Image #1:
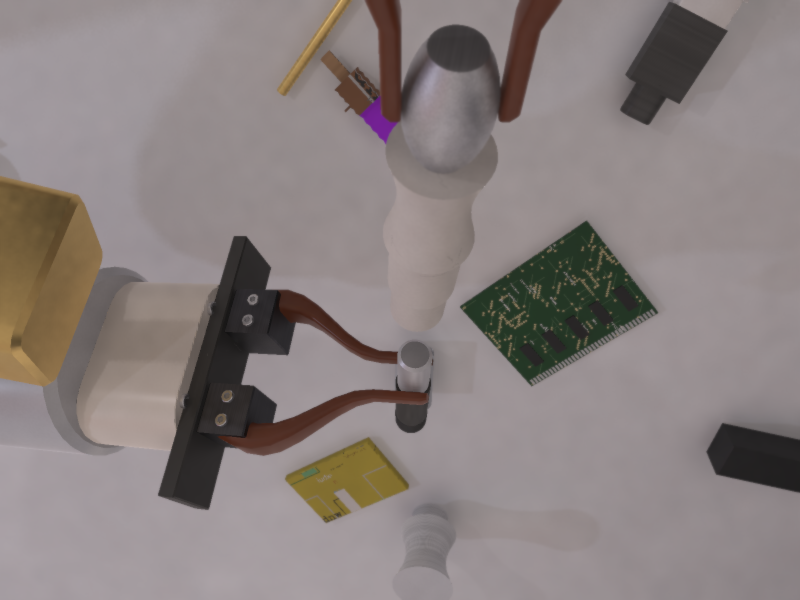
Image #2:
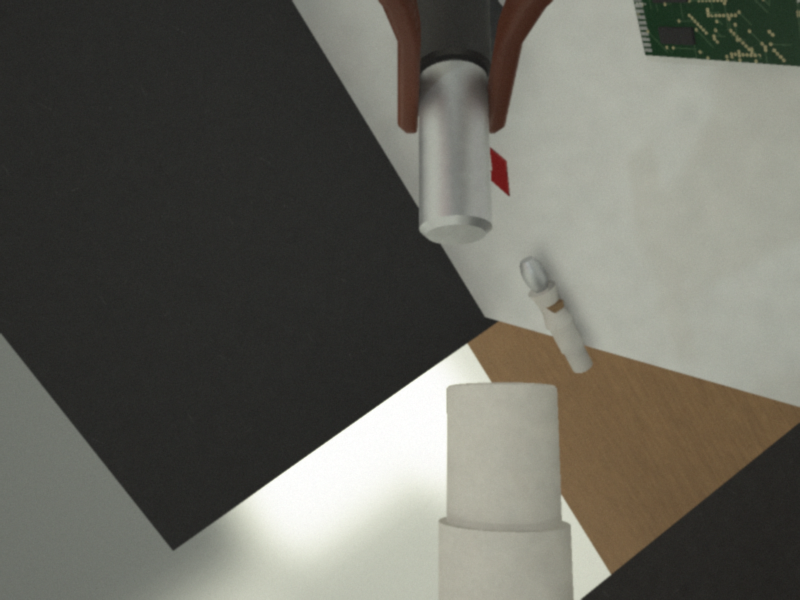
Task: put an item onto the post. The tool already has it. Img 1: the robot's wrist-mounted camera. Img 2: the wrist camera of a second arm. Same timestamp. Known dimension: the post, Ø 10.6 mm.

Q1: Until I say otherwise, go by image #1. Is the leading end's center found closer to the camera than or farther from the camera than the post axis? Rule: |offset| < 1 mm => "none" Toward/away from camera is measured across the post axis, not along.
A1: farther
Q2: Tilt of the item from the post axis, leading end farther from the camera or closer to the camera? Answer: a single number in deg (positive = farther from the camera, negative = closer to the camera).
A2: 0.9
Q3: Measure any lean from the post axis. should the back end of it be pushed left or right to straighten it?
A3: left
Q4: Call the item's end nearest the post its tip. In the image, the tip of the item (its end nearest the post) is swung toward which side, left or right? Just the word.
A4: left
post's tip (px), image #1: [415, 354]
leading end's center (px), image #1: [417, 307]
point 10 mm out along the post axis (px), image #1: [415, 342]
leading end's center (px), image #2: [500, 386]
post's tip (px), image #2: [455, 235]
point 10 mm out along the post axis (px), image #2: [457, 302]
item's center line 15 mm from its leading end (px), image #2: [503, 502]
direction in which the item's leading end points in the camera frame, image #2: [0.01, -0.98, 0.20]
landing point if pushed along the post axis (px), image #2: [495, 233]
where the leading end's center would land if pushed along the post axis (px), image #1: [415, 337]
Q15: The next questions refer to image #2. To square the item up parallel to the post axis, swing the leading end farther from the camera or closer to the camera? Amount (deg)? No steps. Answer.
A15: 2.2° farther
